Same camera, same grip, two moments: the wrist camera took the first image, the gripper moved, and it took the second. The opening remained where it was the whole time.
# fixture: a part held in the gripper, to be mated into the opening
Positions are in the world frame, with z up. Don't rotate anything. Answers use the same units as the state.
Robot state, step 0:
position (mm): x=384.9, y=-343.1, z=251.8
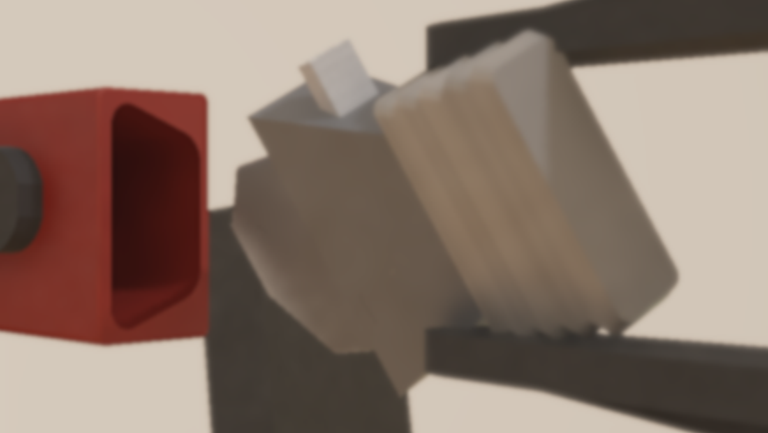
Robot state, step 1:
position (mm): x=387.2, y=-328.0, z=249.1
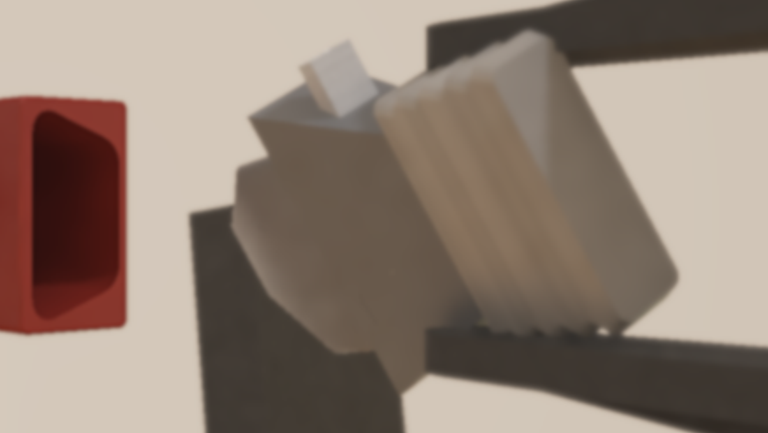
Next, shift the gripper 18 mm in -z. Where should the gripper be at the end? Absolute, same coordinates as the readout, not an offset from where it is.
x=387.2, y=-328.0, z=231.1
